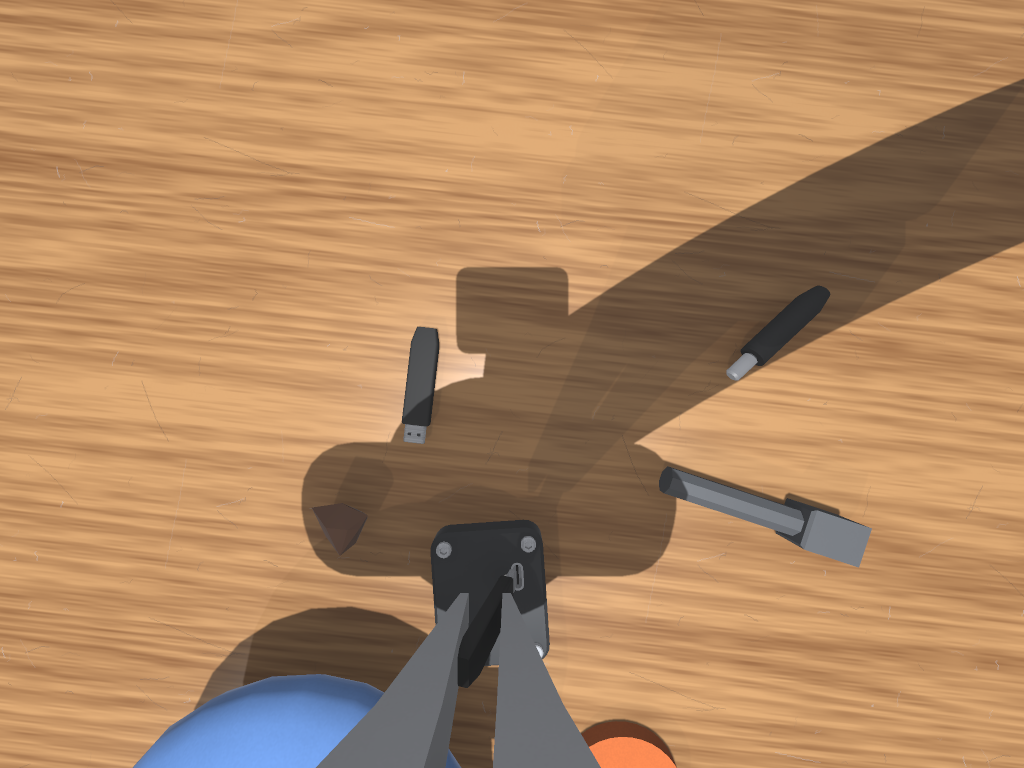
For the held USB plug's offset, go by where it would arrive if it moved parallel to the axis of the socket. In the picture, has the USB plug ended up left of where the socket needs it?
Yes
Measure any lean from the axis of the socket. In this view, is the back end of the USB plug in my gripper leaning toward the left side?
Yes
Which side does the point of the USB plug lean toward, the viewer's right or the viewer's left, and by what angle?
The viewer's right, 16°
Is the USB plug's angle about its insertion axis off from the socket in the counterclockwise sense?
No.
